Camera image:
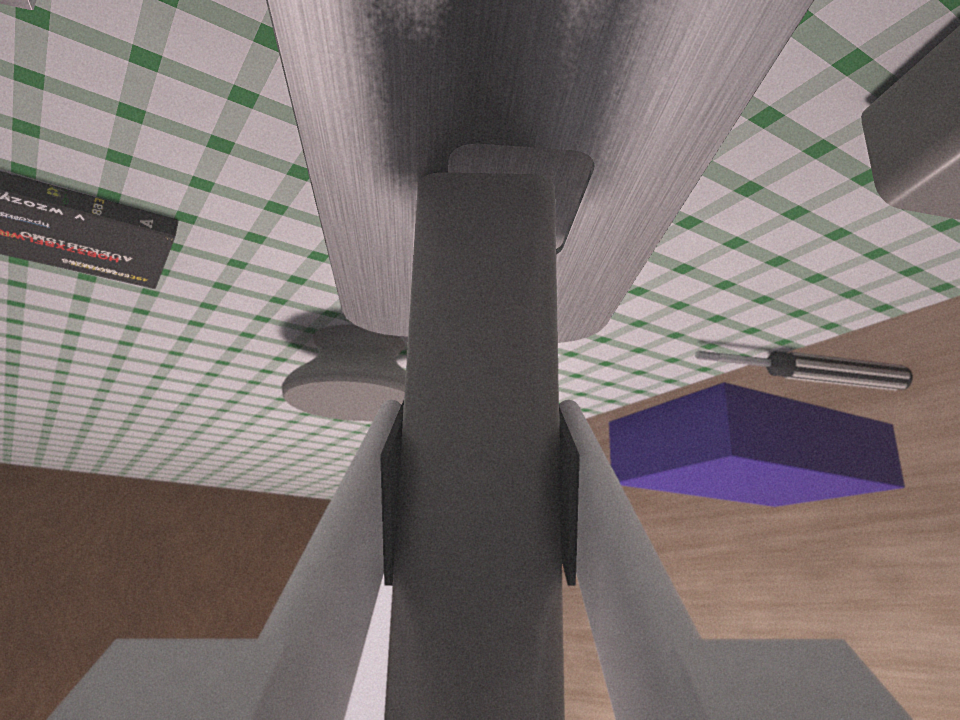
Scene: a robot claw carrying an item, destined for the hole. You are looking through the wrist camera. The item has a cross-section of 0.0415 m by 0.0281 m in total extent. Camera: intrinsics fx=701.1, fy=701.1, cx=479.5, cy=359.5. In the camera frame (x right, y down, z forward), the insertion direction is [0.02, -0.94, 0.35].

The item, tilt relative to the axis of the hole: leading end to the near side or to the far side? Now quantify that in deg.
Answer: 0°

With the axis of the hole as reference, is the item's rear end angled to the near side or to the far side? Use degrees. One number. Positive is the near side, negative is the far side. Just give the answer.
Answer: 0

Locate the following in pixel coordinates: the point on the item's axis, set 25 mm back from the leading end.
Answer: (483, 331)

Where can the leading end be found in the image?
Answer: (485, 229)

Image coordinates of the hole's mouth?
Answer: (511, 208)

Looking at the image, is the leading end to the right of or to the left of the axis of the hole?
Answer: Left

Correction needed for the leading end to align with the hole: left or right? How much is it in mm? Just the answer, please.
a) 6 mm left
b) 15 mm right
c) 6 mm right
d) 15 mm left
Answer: c

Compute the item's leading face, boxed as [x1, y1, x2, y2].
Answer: [415, 171, 557, 273]

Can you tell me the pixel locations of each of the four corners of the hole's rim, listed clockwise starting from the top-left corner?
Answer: (449, 141), (600, 152), (558, 259), (442, 252)

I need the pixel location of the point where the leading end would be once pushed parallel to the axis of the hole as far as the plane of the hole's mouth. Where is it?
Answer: (485, 227)

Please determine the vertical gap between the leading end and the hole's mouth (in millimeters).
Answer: 0

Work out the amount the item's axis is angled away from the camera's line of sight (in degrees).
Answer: 59

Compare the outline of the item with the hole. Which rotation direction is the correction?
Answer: Clockwise

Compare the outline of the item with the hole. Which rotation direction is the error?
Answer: Counterclockwise

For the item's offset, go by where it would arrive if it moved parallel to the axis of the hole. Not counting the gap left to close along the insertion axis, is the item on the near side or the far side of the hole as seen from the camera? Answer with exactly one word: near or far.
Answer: far

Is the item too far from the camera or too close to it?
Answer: Too far from the camera, by 8 mm.

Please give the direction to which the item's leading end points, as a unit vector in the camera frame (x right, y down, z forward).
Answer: [0.02, -0.93, 0.36]

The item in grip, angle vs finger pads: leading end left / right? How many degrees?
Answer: 1° right

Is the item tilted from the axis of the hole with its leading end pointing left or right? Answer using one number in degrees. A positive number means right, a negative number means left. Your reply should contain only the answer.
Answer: 0

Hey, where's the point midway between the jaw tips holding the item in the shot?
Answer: (479, 450)

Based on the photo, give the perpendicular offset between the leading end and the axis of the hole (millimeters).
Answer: 10
